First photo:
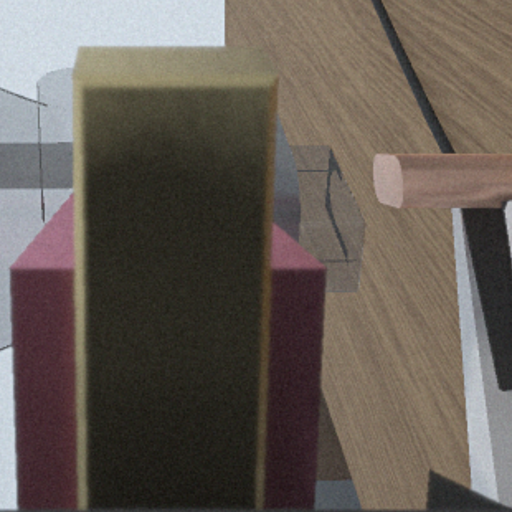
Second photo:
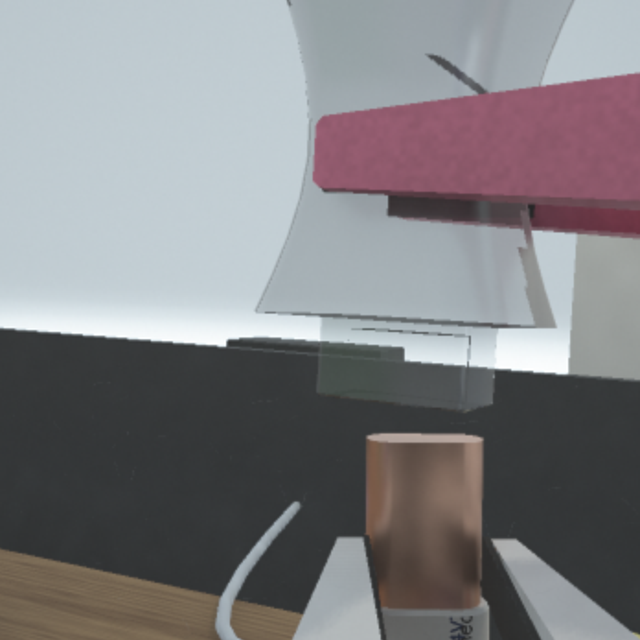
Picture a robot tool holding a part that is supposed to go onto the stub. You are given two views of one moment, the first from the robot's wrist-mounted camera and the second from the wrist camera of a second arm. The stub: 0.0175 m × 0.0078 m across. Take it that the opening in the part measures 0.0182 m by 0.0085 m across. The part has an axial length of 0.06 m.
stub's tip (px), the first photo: x=387, y=179
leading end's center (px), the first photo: x=343, y=213
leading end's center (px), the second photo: x=404, y=400
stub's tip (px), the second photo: x=424, y=438
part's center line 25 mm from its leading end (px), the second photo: x=414, y=225
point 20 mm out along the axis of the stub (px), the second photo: x=426, y=305
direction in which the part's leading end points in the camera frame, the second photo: [-0.06, 1.00, 0.04]
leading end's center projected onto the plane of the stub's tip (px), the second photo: x=403, y=444
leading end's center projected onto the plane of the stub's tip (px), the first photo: x=383, y=213
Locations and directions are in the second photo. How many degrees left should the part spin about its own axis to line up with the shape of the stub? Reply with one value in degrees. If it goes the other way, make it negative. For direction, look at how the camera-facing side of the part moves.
-30
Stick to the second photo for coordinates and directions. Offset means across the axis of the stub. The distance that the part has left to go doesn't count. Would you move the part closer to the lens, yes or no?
No
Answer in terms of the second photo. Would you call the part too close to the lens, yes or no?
Yes
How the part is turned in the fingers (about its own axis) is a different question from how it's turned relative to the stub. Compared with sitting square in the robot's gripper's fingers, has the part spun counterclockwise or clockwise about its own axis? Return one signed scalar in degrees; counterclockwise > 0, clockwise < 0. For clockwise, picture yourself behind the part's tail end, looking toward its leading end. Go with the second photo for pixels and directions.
-7
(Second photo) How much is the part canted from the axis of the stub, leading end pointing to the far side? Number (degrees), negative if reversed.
-1
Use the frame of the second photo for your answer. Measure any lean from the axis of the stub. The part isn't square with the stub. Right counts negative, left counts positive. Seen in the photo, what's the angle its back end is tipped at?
-3°
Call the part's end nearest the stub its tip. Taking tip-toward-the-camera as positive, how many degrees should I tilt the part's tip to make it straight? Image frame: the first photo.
3 degrees
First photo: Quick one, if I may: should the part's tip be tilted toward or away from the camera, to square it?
Toward
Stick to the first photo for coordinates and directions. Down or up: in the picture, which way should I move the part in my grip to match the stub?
up
